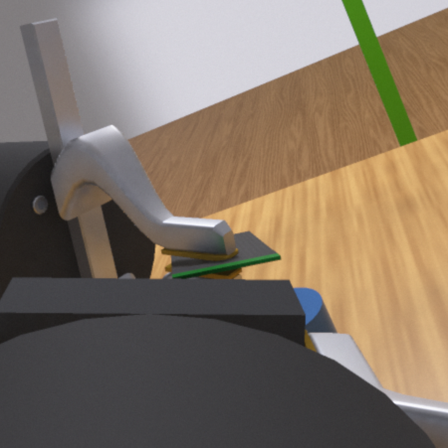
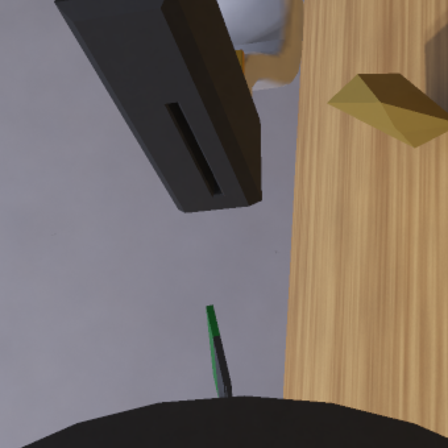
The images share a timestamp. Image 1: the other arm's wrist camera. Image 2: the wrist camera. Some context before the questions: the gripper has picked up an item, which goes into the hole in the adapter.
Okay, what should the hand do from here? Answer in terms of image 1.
Swing the item's tail end 13° nearer to the camera, pivoting on its tip. Turn it 12° anticlockwise, as seen from its tail end. Move the item 9.1 mm to the left and 1.7 mm nearer to the camera. Then slide it straight in.
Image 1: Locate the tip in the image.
(226, 268)
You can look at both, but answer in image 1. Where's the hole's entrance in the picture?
(187, 315)
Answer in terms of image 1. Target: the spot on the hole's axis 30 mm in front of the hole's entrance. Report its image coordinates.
(182, 256)
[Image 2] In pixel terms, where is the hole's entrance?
(197, 154)
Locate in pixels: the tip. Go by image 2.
(213, 342)
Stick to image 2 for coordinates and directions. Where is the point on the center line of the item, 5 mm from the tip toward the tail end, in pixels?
(221, 378)
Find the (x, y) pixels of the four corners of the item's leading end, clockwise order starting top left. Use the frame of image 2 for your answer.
(205, 306), (213, 305), (219, 373), (213, 374)
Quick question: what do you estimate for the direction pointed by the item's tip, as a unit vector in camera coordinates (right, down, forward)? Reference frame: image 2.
[-0.21, -0.84, 0.51]
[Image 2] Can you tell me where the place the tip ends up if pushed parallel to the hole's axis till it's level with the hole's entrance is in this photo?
(214, 186)
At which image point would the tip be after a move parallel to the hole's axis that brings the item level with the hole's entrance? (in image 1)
(238, 316)
